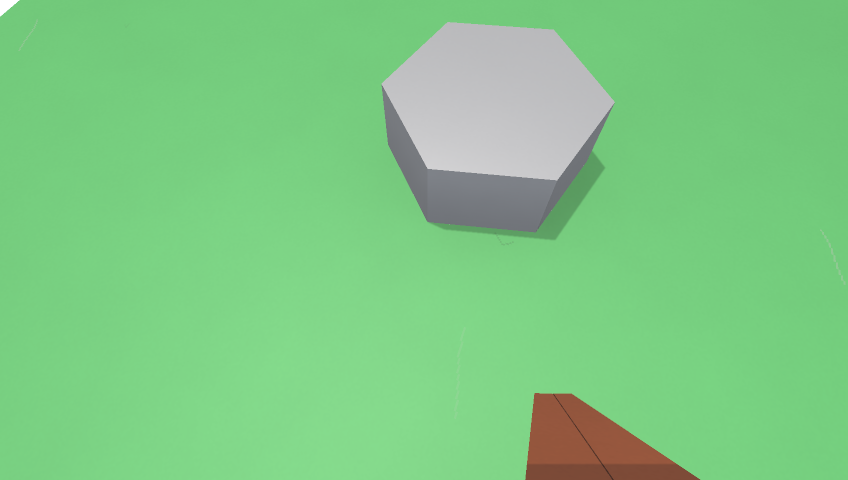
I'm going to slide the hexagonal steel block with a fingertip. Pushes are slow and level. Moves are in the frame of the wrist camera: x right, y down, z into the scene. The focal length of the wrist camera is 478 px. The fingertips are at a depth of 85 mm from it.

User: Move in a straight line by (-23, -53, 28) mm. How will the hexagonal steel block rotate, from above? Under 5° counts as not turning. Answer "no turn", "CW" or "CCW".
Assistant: CW

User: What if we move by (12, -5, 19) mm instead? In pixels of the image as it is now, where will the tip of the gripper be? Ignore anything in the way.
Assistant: (579, 363)
